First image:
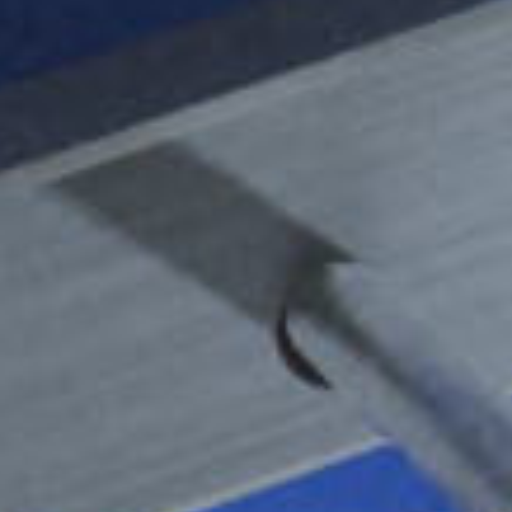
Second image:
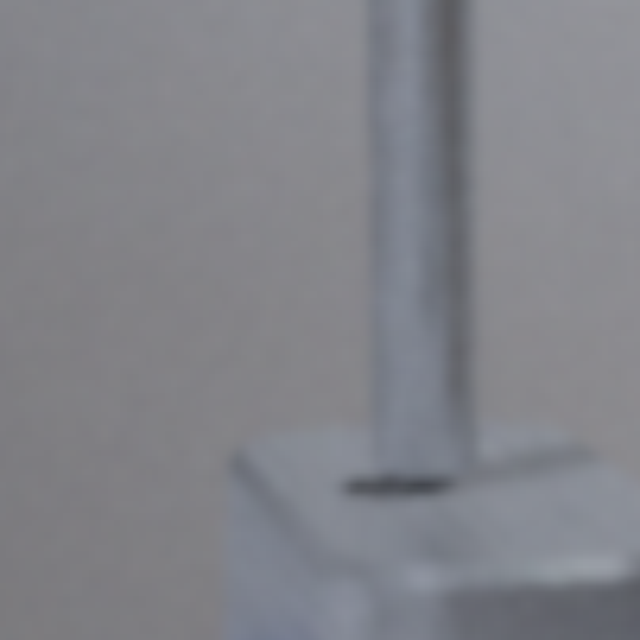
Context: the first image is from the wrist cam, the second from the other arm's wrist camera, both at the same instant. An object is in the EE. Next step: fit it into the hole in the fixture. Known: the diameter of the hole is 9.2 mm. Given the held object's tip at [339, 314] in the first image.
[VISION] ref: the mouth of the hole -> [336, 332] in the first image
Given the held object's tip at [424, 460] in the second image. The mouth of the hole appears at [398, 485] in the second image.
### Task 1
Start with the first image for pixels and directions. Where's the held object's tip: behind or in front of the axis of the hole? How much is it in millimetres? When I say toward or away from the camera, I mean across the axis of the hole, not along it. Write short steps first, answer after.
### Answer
The first image: tip at [339, 314], hole at [336, 332]
The second image: tip at [424, 460], hole at [398, 485]
Let g be the gap along the axis, d the offset away from the first image's camera, and s the offset to the right in the first image
s ≈ 0.7 mm
In the first image it looks -1.1 mm out along the axis: 0.33 g + 0.94 d = -1.1
In the second image it looks 2.0 mm out along the axis: 0.98 g - 0.04 d - 0.17 s = 2.0
Solving: g = 2.1 mm, d = -1.9 mm
So: 1.9 mm in front
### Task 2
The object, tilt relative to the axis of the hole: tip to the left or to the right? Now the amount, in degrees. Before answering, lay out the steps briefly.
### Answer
Tip at [339, 314]
30 mm back along its center line: [473, 443]
If it were straight, that would be at [394, 451]
The difference has a component of 76.6 px to the right
At about 14.93 px/mm, that's 76.6 / 14.93 = 5.1 mm
Its tail end leans asin(5.1 / 30) = 10° that way, so its tip points to the left
So: 10 degrees left
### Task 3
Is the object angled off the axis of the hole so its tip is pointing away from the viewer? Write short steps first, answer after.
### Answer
Tip at [339, 314]
30 mm back along its center line: [473, 443]
If it were straight, that would be at [394, 451]
The difference has a component of 23.9 px away from the viewer
At about 13.81 px/mm, that's 23.9 / 13.81 = 1.7 mm
Its tail end leans asin(1.7 / 30) = 3° that way, so its tip points toward the viewer
So: No
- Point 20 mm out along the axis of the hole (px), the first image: [371, 420]
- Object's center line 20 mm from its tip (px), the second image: [423, 220]
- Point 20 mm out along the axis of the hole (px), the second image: [401, 237]
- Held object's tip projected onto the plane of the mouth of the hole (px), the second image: [424, 486]
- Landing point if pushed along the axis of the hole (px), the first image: [335, 306]
